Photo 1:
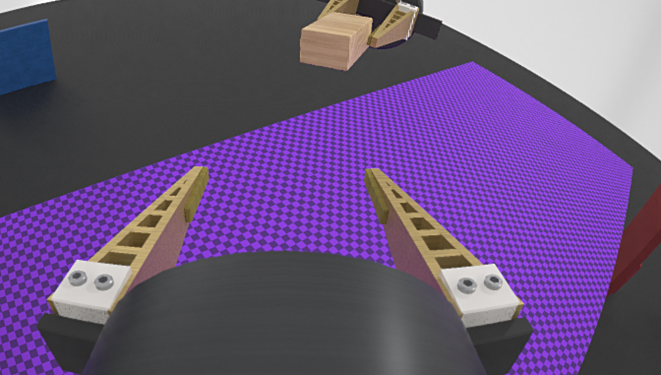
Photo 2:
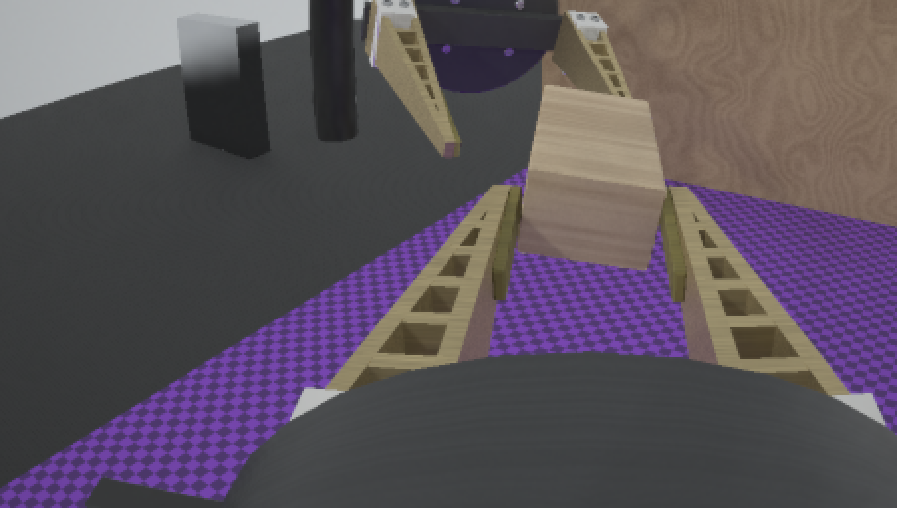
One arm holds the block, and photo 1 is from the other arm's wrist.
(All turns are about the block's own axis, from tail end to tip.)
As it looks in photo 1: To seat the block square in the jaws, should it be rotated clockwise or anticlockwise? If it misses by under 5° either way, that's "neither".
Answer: clockwise

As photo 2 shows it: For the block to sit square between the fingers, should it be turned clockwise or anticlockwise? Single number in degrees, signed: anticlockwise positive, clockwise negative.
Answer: 9

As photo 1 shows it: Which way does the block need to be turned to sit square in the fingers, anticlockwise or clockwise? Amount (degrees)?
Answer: 9° clockwise

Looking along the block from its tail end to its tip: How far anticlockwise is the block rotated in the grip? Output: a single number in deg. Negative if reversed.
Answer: -9
